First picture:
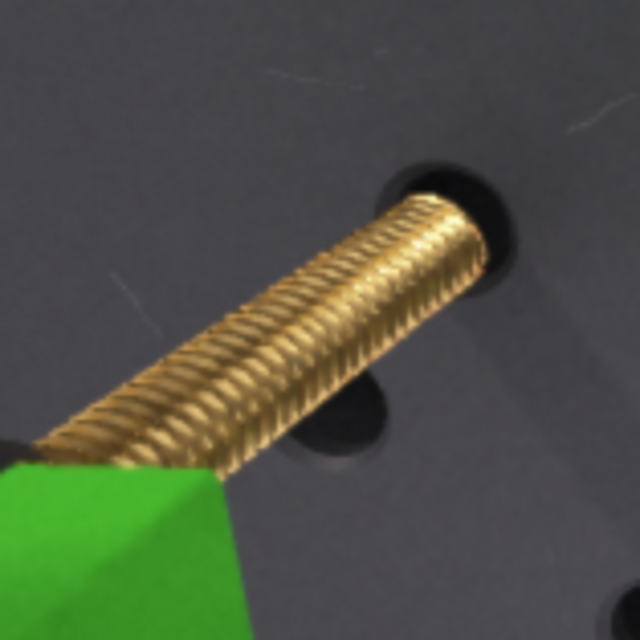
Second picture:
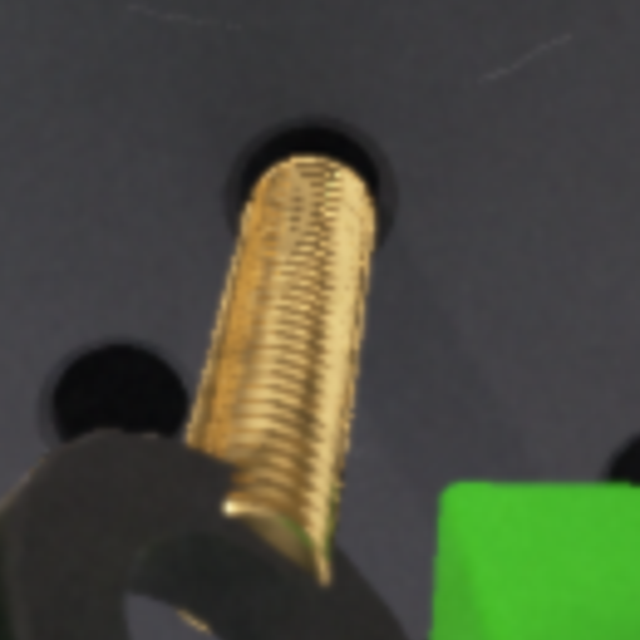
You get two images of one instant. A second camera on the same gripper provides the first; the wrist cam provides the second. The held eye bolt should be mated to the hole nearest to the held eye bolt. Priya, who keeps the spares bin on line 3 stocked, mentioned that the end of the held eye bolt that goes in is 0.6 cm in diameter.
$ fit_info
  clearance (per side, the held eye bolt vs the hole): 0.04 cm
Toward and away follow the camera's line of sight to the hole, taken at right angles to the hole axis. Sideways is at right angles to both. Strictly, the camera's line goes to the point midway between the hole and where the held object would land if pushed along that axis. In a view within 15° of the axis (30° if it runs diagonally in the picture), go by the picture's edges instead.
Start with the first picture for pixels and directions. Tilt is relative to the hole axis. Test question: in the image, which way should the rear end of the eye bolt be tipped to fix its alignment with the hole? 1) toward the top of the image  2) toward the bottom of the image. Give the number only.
1

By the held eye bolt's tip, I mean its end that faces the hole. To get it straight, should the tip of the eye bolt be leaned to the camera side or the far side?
Lean it 12.3° to the far side.

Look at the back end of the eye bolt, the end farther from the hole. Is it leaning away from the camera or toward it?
Away
